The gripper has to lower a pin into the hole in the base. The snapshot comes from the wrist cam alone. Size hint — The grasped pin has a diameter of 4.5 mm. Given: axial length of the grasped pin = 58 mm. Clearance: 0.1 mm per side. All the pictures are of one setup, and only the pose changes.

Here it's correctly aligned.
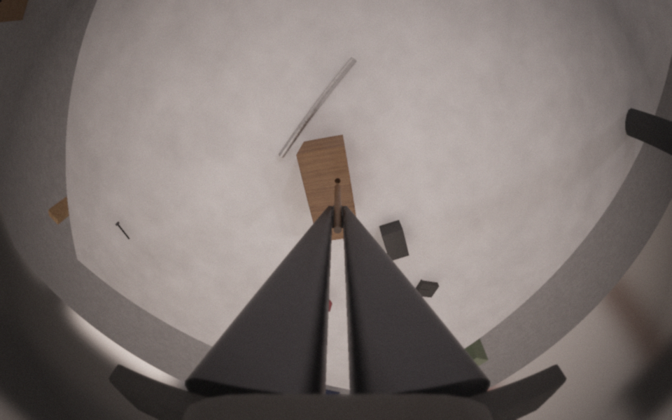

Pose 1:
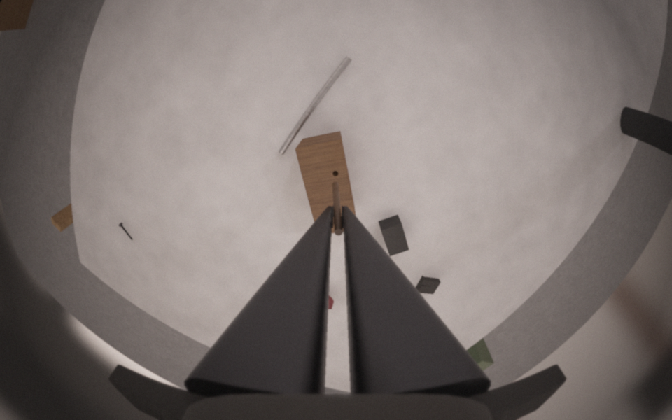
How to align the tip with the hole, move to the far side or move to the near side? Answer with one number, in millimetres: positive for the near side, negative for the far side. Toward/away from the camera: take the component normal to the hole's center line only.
2
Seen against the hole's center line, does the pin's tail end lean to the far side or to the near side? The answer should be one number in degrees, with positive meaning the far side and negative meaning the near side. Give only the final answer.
5
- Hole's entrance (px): [335, 173]
